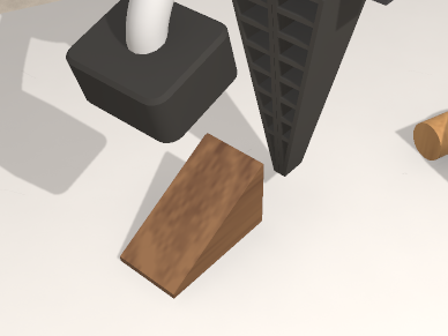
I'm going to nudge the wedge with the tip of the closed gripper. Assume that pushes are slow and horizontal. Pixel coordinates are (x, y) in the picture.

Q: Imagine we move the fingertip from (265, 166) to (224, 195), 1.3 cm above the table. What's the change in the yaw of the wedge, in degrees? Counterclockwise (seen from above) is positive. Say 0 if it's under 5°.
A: 0
